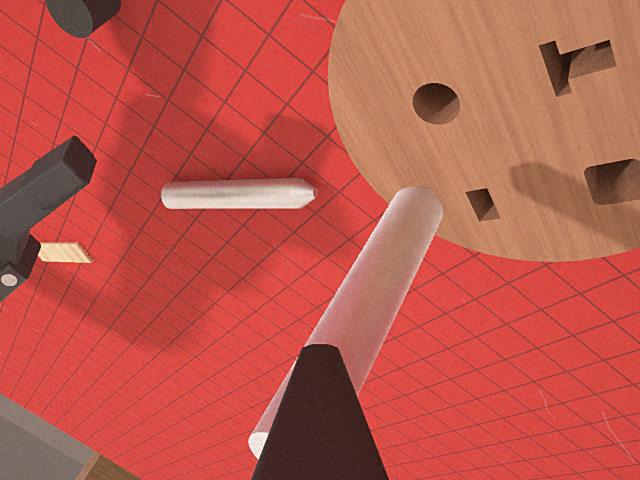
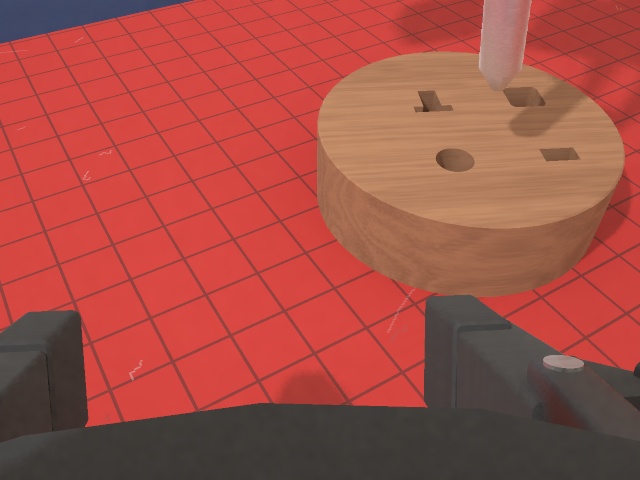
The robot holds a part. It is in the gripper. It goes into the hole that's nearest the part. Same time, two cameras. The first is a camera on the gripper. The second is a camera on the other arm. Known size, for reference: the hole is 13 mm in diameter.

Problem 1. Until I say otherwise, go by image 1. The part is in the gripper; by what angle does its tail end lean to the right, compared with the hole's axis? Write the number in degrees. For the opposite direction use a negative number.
-5

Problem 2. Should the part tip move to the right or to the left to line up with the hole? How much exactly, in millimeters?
6.3 mm left

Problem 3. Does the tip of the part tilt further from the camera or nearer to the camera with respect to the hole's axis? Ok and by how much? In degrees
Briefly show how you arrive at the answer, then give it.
Tip at [426, 192]
50 mm back along its center line: [349, 334]
If it were straight, that would be at [363, 355]
The difference has a component of 12.1 px nearer to the camera
At about 2.73 px/mm, that's 12.1 / 2.73 = 4.4 mm
Its tail end leans asin(4.4 / 50) = 5° that way, so its tip points further from the camera
=> 5° further

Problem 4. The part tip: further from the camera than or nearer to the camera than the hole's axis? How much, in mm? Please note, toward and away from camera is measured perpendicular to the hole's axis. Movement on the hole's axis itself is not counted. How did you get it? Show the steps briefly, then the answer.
Image 1: tip at [426, 192], hole at [435, 104]
Image 2: tip at [497, 87], hole at [455, 159]
Let g be the gap along the axis, d the offset away from image 1's camera, and s the offset to the right in image 1
s ≈ 6.3 mm
In image 1 it looks 20.3 mm out along the axis: 0.57 g + 0.82 d - 0.03 s = 20.3
In image 2 it looks 23.8 mm out along the axis: 0.81 g - 0.2 d + 0.56 s = 23.8
Solving: g = 26.6 mm, d = 6.5 mm
=> 6.5 mm further
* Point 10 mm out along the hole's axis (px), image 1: [426, 125]
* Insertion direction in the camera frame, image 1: [0.36, -0.69, 0.63]
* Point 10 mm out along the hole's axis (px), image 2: [460, 135]
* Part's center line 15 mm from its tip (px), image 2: [502, 43]
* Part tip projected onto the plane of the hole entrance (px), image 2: [480, 157]
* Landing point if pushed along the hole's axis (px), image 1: [450, 130]

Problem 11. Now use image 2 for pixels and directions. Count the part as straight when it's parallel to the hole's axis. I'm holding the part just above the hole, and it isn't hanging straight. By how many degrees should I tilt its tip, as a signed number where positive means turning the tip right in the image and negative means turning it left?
-6°

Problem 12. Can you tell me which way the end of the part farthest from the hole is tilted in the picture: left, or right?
Left
